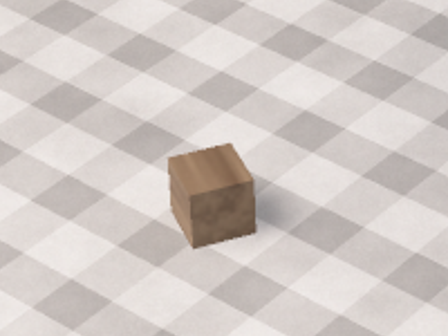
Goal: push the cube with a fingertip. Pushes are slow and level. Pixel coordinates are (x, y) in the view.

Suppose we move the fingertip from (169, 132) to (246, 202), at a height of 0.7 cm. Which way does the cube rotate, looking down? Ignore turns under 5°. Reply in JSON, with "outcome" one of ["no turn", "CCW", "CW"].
{"outcome": "CW"}
